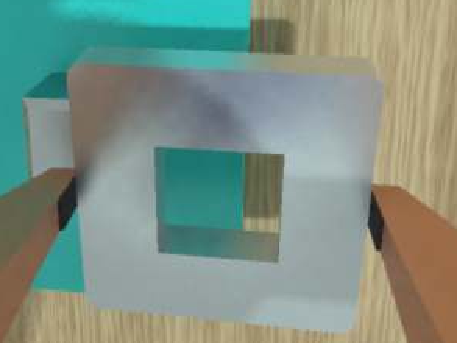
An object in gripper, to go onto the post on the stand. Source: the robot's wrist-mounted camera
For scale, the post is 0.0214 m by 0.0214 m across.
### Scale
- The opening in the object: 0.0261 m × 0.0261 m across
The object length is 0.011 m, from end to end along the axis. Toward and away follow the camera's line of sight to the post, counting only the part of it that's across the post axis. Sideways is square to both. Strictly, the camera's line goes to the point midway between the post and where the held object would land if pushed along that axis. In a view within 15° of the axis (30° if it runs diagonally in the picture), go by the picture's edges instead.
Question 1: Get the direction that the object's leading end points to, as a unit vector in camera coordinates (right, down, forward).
[0.14, -0.37, 0.92]
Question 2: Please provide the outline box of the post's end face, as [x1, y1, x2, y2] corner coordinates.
[27, 108, 104, 181]
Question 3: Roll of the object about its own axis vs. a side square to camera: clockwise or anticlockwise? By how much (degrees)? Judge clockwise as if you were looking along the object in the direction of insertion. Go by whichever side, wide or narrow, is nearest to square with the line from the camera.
Anticlockwise, 8 degrees
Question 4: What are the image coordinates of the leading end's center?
(222,179)
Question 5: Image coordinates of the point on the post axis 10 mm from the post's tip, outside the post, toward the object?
(52,163)
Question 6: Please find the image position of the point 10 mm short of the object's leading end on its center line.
(218,204)
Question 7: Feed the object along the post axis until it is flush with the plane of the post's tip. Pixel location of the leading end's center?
(223,172)
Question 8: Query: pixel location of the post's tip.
(66,145)
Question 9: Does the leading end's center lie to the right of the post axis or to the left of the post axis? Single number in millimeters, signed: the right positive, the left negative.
35.7
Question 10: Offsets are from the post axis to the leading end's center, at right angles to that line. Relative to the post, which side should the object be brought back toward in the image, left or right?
Left
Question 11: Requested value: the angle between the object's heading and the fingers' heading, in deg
5 degrees
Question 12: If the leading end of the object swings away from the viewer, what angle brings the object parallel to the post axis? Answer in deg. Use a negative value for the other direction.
5
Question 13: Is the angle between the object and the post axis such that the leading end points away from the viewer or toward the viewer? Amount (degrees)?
Toward, 5 degrees
